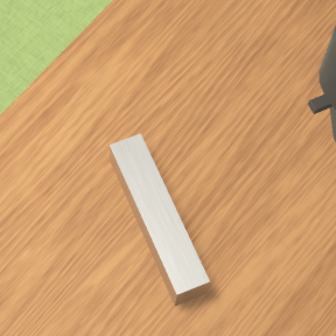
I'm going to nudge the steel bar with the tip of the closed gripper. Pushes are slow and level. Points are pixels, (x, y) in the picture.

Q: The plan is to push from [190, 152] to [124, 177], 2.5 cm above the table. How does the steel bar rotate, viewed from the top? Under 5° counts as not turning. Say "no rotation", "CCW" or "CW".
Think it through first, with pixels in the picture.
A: In the picture, it goes mostly left.
The center of mass is at [157, 218]. Projected to the push's height, it's at [157, 213].
The push's line passes above the center of mass.
Pushing left, above the center of mass, turns it counterclockwise.
Answer: CCW
